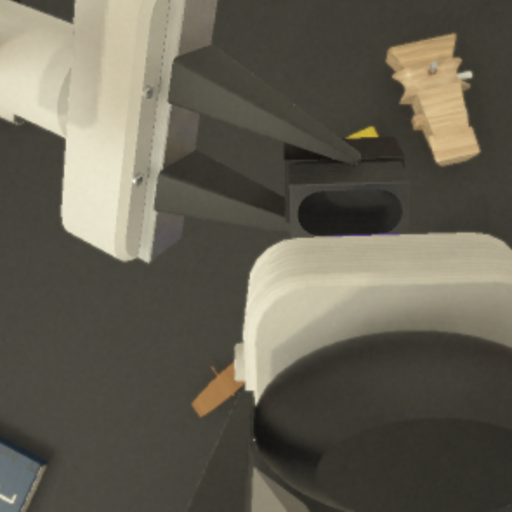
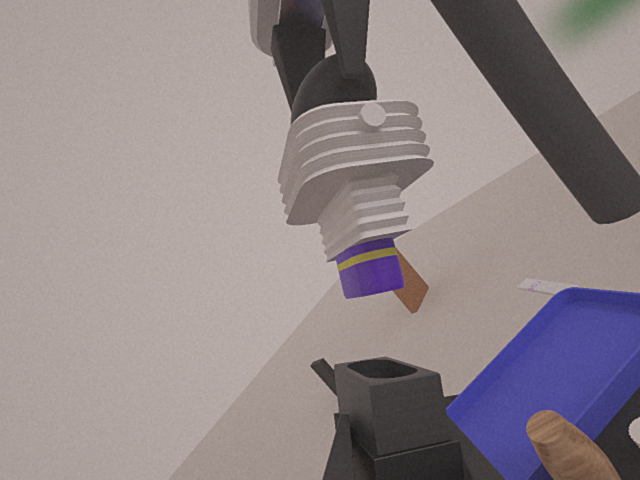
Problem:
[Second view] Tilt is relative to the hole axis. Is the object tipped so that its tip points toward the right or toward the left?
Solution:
Its tip points toward the right.
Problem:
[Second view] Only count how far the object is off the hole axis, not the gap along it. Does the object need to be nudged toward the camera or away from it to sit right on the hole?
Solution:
Toward it
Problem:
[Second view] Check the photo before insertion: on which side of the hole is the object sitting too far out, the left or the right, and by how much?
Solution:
The right, 1.1 mm
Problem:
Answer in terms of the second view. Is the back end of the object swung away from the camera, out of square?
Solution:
No
